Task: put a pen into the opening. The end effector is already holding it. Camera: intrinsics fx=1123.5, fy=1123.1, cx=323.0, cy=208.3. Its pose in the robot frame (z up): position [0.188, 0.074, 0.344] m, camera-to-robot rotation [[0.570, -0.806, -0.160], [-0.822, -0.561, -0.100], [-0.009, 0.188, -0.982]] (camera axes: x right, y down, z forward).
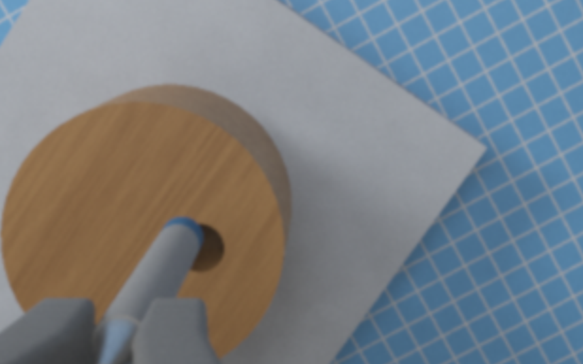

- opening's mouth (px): [199, 248]
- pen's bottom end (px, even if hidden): [183, 235]
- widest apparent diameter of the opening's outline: 50 px
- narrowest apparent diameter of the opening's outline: 48 px
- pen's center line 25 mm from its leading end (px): [166, 264]
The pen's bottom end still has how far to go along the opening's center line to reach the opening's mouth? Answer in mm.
Hard to tell from nearly end-on: roughly 37 to 66 mm. A look from the side would help.
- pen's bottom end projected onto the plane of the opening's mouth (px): [206, 198]
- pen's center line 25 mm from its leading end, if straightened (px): [165, 264]
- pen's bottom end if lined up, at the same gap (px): [174, 294]
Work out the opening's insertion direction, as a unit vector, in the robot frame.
[0.00, 0.00, -1.00]
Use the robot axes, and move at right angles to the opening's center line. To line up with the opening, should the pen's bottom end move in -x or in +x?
-x
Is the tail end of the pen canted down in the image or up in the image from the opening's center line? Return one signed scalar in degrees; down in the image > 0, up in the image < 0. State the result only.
0
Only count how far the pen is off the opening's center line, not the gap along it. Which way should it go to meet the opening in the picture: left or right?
Left
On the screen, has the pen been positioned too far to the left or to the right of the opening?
It has been positioned too far to the right.
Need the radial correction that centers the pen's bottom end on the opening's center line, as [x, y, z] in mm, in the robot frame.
[-11.4, -5.5, 0.0]
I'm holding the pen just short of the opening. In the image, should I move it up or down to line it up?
down
